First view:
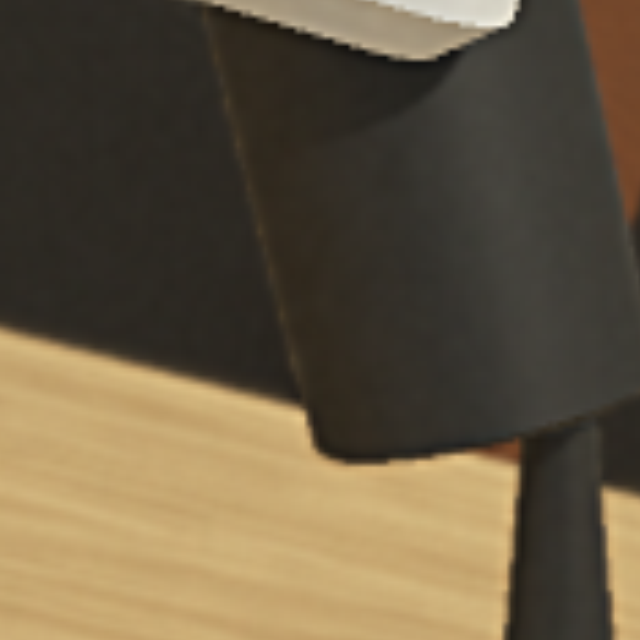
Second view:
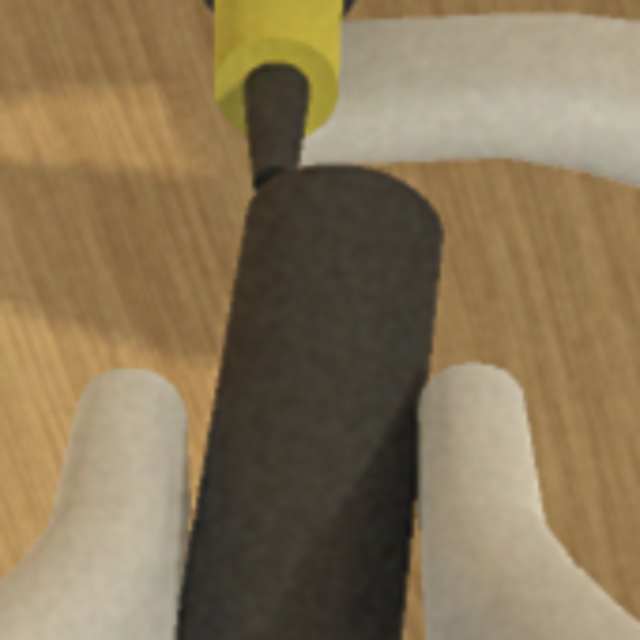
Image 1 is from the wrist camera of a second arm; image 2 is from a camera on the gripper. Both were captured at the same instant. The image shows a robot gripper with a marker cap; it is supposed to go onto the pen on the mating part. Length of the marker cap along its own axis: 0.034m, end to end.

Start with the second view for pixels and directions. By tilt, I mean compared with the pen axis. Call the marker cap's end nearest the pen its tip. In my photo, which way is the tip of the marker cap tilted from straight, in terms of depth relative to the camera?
Toward the camera
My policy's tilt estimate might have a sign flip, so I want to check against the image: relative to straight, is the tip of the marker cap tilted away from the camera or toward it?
The tip is tilted toward the camera.
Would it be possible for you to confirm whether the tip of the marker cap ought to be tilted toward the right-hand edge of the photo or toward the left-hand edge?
It ought to be tilted toward the left-hand edge.
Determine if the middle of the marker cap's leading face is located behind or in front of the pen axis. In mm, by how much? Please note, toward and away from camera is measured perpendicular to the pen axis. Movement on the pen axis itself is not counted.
behind, 2.1 mm
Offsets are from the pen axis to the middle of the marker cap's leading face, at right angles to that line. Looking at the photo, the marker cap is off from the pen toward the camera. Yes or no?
No
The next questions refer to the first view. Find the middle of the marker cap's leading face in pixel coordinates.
(488, 415)
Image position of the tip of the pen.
(559, 422)
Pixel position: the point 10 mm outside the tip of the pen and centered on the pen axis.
(559, 159)
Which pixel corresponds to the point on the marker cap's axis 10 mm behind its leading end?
(423, 140)
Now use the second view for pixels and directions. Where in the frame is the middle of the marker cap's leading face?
(344, 226)
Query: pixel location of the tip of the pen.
(274, 184)
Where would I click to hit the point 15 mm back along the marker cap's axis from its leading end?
(318, 416)
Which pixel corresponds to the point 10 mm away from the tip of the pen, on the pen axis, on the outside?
(272, 280)
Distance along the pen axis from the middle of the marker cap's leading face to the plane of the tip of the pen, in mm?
1.7 mm
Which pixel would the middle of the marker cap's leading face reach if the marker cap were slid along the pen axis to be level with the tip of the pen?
(344, 211)
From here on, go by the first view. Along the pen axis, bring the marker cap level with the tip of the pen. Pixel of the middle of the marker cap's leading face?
(489, 459)
